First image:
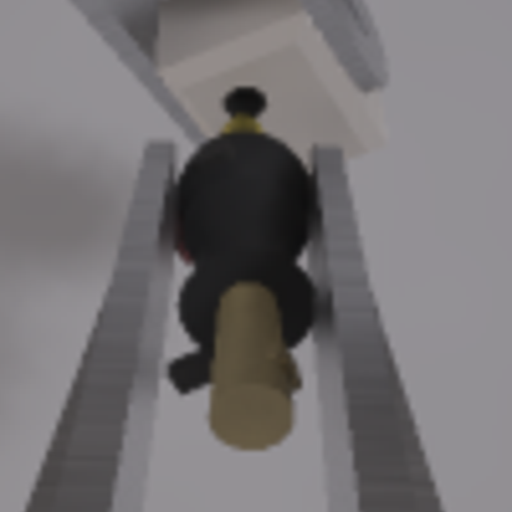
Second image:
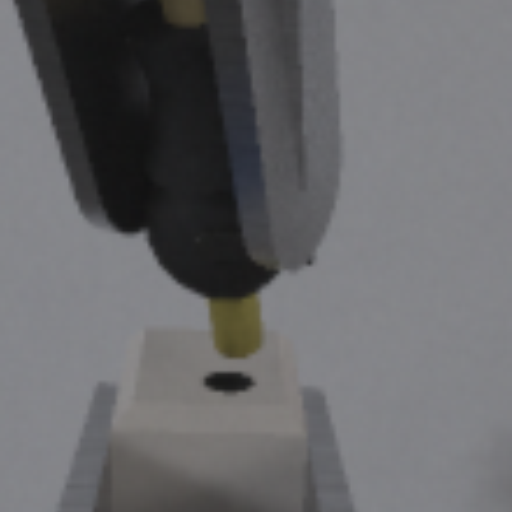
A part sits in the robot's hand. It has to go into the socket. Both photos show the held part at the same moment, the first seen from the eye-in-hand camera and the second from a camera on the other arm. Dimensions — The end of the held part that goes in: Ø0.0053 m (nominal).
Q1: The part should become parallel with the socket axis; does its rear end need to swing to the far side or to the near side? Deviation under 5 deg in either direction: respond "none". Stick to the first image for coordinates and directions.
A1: Far side
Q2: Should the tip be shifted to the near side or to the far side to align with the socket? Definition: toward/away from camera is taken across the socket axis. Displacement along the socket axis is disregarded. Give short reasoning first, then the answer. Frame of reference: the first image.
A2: The first image: tip at (242, 134), socket at (244, 103)
The second image: tip at (238, 343), socket at (228, 381)
Let g be the gap along the axis, d the offset away from the first image's camera, and s the offset to the right in the first image
s ≈ -0.4 mm
In the first image it looks 3.7 mm out along the axis: 0.69 g + 0.72 d = 3.7
In the second image it looks 4.1 mm out along the axis: 0.92 g + 0.36 d + 0.17 s = 4.1
Solving: g = 4.0 mm, d = 1.3 mm
Answer: Near side
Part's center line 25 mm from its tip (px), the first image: (246, 246)
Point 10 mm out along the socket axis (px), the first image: (246, 162)
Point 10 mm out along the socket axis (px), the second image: (231, 292)
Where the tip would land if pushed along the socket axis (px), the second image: (237, 378)
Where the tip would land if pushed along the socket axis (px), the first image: (241, 111)
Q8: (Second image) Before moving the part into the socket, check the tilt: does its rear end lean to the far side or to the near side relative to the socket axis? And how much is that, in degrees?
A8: 16 deg to the near side
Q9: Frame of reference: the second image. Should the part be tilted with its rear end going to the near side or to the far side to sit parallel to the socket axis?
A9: Far side
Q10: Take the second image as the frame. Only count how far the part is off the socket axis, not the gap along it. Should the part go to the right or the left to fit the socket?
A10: It should go to the left.
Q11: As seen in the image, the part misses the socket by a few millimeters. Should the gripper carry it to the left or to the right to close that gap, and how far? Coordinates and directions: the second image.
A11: To the left, 0.9 mm
